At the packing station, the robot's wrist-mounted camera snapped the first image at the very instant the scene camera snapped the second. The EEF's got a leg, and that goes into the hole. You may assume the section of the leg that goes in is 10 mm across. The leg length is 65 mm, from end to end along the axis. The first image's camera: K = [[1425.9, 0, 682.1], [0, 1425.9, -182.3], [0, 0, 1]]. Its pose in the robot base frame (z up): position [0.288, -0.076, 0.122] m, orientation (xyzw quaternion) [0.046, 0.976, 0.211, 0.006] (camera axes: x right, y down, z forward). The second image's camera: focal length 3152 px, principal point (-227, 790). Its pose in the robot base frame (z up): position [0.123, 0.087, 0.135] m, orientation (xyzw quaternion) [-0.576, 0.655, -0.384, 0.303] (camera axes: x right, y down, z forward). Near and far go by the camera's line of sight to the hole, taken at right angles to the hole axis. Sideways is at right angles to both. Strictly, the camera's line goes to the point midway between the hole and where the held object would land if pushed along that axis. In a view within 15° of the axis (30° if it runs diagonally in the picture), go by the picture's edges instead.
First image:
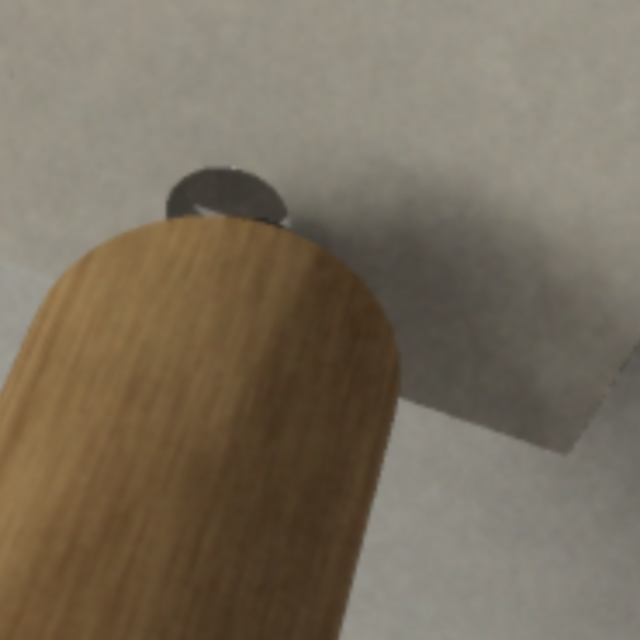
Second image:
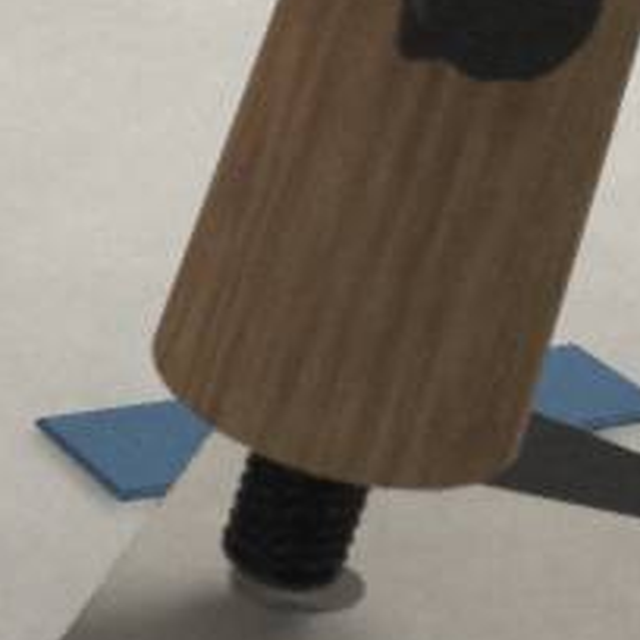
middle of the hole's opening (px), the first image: (227, 216)
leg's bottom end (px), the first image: (254, 263)
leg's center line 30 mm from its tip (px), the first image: (166, 518)
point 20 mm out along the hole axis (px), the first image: (154, 389)
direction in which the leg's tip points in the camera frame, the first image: [-0.09, -0.28, 0.96]
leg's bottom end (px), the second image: (279, 561)
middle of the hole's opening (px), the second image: (296, 581)
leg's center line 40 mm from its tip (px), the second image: (436, 88)
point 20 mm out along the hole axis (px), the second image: (331, 349)
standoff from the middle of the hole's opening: 3.4 mm
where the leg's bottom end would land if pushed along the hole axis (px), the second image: (274, 598)
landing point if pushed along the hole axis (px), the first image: (264, 237)
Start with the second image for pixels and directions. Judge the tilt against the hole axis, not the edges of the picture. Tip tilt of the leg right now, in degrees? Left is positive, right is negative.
+9°
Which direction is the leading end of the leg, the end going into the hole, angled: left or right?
left
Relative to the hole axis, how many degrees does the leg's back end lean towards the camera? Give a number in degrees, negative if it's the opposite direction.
2
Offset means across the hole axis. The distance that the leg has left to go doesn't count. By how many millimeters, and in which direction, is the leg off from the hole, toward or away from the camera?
3.5 mm toward the camera
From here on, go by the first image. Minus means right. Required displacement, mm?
3.7 mm
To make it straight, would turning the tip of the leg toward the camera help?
Yes
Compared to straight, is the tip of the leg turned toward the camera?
No
